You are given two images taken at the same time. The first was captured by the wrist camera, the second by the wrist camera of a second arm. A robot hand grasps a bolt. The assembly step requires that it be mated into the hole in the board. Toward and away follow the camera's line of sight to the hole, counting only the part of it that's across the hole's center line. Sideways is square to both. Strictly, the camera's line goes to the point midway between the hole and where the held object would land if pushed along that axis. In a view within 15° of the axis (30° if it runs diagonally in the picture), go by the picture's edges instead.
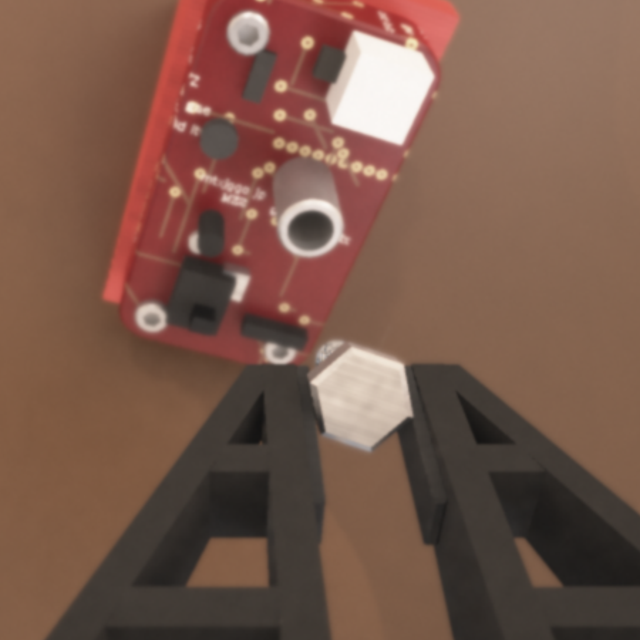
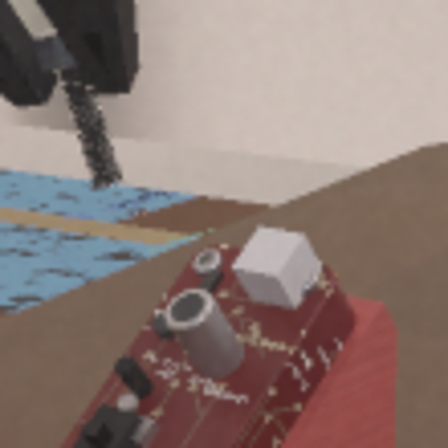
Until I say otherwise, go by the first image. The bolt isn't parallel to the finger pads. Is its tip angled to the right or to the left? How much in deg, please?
right, 2 degrees
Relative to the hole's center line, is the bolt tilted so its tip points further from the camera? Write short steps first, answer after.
If it were straight, the bolt would be seen about 39° from end-on
It's seen about 9° from end-on
Its back end leans 39 - 9 = 30° nearer to the camera, so its tip points further from the camera
So: yes
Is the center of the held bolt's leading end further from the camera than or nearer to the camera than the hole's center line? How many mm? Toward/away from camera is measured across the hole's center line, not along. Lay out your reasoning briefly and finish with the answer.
The first image: tip at (337, 362), hole at (310, 230)
The second image: tip at (108, 184), hole at (187, 307)
Let g be the gap along the axis, d the offset away from the first image's camera, and s the offset to the right in the first image
s ≈ 0.6 mm
In the first image it looks 14.4 mm out along the axis: 0.51 g + 0.86 d = 14.4
In the second image it looks 21.4 mm out along the axis: 0.77 g - 0.57 d - 0.3 s = 21.4
Solving: g = 28.1 mm, d = 0.1 mm
So: further, 0.1 mm
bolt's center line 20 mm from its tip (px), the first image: (358, 395)
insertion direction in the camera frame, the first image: [0.00, -0.60, 0.80]
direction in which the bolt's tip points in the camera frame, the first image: [0.04, -0.11, 0.99]
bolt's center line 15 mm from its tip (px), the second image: (77, 82)
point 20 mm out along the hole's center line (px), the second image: (130, 222)
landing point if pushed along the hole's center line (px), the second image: (190, 307)
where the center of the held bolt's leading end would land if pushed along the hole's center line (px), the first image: (315, 230)
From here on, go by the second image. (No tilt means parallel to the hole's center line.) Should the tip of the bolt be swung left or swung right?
It should be swung right.
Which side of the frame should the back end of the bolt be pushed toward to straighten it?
Left
